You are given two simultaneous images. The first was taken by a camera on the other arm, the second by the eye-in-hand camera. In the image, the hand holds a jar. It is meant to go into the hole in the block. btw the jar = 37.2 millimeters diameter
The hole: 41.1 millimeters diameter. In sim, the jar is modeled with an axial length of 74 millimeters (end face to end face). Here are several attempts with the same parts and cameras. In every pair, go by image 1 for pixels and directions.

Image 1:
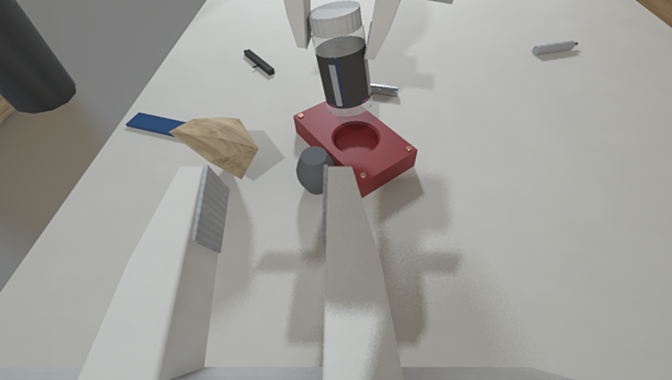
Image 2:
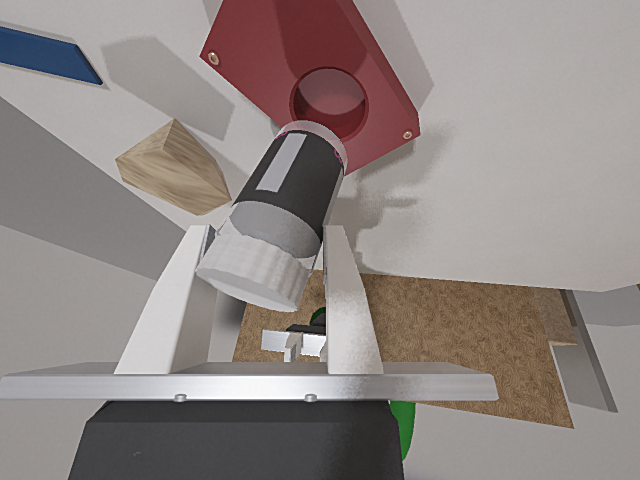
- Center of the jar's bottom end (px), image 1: (350, 106)
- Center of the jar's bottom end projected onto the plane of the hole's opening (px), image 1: (350, 136)
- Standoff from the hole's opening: 33.7 mm

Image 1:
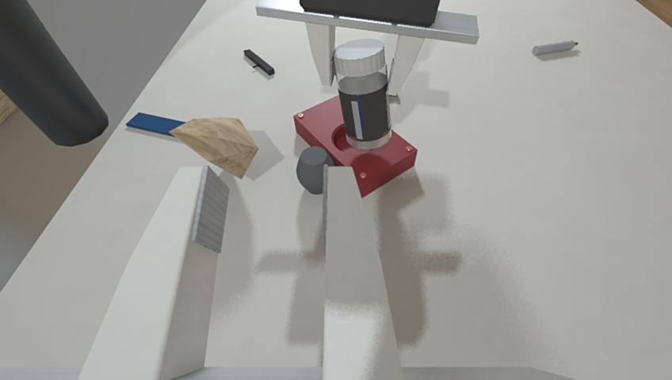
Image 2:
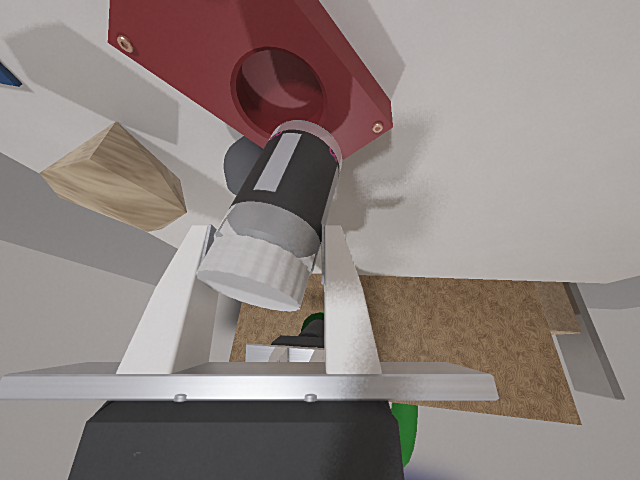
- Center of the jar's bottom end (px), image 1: (369, 137)
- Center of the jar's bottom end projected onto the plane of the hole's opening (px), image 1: (368, 150)
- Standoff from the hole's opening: 14.7 mm
